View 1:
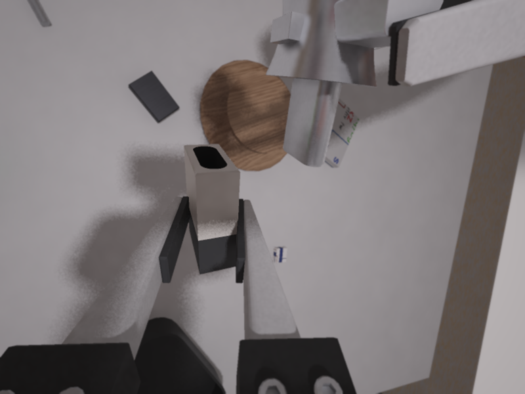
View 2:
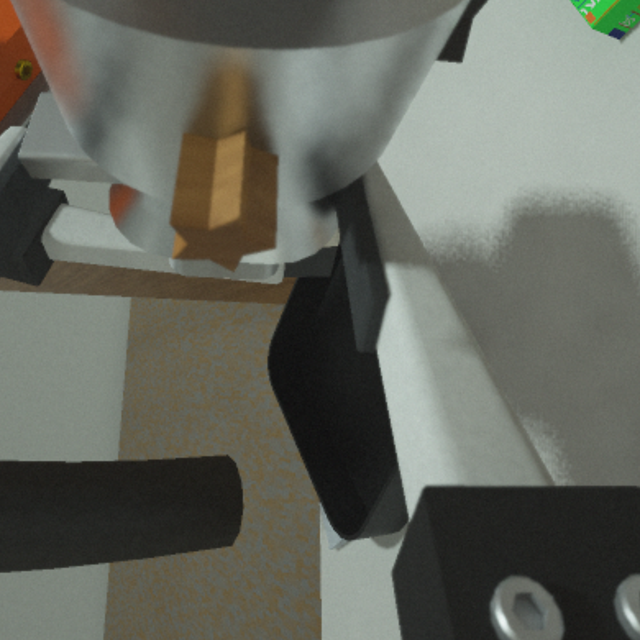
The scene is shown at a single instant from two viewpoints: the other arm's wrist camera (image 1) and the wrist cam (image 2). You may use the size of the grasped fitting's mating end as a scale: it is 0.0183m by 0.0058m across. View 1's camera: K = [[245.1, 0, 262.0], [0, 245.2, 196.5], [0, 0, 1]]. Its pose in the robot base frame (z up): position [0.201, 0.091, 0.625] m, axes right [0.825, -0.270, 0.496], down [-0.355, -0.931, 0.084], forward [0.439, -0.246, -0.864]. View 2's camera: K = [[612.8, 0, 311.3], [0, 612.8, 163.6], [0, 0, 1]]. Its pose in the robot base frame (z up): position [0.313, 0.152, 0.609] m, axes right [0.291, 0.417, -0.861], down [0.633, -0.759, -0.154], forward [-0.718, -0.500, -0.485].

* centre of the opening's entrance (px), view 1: (209, 156)
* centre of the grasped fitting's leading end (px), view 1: (301, 156)
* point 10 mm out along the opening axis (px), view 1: (208, 121)
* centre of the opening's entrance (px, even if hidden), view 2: (289, 165)
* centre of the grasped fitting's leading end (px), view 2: (224, 263)
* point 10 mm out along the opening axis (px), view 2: (293, 132)
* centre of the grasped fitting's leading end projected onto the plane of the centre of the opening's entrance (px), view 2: (224, 272)
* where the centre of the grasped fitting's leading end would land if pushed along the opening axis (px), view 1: (299, 166)
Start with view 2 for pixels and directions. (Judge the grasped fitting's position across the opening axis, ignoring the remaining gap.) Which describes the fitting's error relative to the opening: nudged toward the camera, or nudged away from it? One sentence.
It's nudged toward the camera.
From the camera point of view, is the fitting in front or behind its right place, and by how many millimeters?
In front, 24.8 mm
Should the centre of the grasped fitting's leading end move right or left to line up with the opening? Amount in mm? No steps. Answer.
right, 10.6 mm
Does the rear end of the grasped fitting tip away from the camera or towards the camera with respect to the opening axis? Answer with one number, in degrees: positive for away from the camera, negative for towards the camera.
-2
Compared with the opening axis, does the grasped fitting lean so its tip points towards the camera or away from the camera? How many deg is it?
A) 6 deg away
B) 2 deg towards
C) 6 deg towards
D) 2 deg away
D
